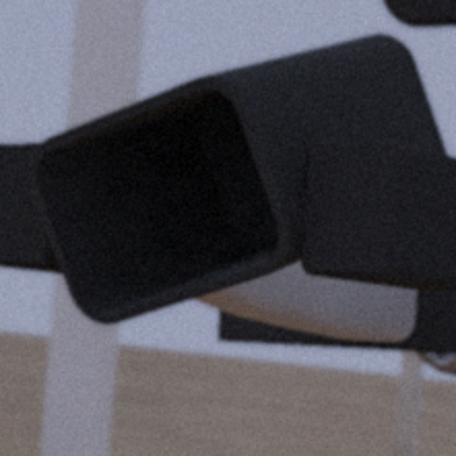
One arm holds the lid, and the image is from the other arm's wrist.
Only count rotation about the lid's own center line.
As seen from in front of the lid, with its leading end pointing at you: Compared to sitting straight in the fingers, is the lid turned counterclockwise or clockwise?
Counterclockwise

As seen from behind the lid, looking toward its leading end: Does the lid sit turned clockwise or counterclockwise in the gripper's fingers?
Clockwise

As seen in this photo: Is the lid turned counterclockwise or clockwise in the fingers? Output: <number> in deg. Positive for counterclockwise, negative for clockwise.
16.6
